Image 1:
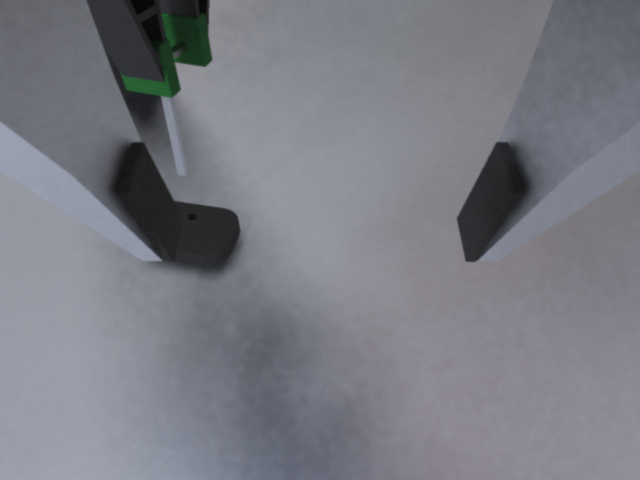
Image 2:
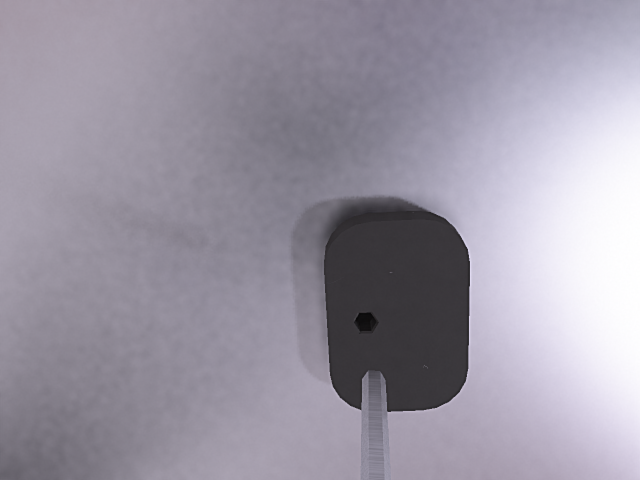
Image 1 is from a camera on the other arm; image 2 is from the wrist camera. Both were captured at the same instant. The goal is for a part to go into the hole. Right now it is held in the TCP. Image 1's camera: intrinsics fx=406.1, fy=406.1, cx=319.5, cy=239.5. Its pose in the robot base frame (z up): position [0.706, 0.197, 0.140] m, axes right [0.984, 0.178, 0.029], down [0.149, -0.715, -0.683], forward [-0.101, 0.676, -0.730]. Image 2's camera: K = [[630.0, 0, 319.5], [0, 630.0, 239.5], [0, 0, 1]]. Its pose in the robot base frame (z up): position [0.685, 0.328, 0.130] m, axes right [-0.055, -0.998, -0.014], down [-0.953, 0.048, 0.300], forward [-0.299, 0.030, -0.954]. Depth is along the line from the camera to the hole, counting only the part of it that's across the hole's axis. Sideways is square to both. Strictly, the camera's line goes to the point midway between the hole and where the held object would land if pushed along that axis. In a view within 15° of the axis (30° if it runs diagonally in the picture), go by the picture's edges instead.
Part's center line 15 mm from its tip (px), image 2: (374, 427)
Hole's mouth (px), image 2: (365, 322)
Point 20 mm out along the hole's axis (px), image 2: (371, 369)

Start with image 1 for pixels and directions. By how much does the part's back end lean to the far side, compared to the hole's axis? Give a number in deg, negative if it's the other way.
2
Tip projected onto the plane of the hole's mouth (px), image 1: (194, 216)
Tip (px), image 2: (373, 379)
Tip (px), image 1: (182, 173)
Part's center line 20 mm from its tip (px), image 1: (174, 131)
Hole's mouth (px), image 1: (193, 216)
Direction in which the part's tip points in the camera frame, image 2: [0.07, -0.28, 0.96]

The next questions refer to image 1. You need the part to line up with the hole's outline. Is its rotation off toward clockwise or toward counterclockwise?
It's off toward clockwise.
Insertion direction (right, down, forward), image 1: [-0.03, 0.68, 0.73]

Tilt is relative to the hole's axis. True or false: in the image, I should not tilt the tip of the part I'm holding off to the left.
True

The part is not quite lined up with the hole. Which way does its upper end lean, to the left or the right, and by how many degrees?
To the right, 3°

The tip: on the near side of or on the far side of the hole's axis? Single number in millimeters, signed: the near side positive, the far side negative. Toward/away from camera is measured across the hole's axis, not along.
1
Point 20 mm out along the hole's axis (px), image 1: (183, 182)
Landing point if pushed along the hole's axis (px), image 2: (365, 319)
